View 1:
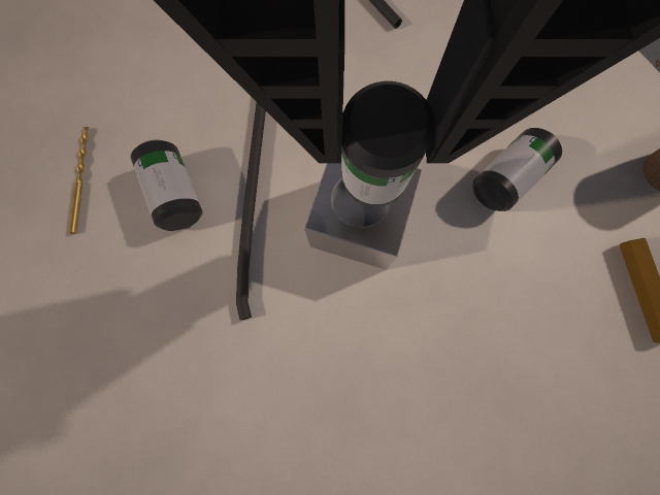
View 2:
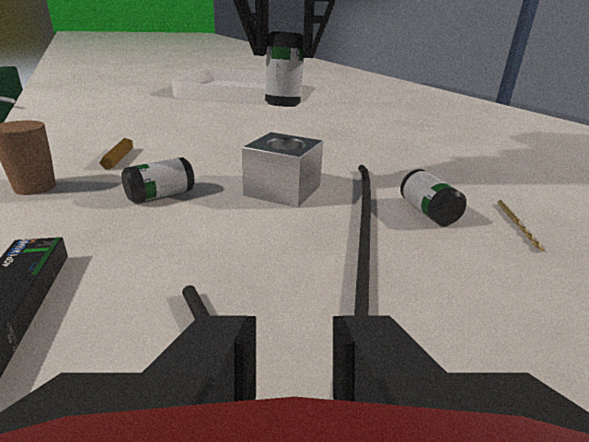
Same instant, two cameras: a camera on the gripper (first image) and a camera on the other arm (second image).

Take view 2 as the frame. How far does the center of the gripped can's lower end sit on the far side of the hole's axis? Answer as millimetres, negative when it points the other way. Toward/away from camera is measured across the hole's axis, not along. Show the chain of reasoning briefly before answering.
View 2: bottom at (282, 104), hole at (286, 143)
View 1: bottom at (374, 177), hole at (361, 198)
Let g be the gap along the axis, d the offset away from view 2's camera, and s the offset to the right in view 2
s ≈ -2.6 mm
In view 2 it looks 21.5 mm out along the axis: 0.96 g + 0.3 d = 21.5
In view 1 it looks 7.4 mm out along the axis: 0.37 g - 0.89 d - 0.29 s = 7.4
Solving: g = 21.9 mm, d = 1.6 mm
=> +1.6
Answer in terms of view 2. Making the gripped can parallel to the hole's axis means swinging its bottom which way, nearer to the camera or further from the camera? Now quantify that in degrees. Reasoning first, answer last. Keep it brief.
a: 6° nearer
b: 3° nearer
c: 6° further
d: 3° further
If it were straight, the gripped can would be seen about 78° from end-on
It's seen about 84° from end-on
Its top leans 84 - 78 = 6° further from the camera, so its bottom points nearer to the camera
=> c
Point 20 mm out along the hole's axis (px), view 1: (365, 176)
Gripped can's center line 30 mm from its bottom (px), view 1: (385, 135)
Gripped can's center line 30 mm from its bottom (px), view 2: (285, 47)
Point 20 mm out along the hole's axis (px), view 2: (287, 109)
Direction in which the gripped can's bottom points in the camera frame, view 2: [-0.07, 0.92, 0.38]
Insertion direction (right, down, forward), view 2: [-0.04, 0.88, 0.47]
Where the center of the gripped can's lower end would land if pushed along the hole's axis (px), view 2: (281, 142)
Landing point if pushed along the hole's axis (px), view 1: (368, 201)
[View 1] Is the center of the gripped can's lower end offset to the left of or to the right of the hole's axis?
Right
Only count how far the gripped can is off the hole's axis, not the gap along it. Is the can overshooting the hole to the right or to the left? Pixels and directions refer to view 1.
right
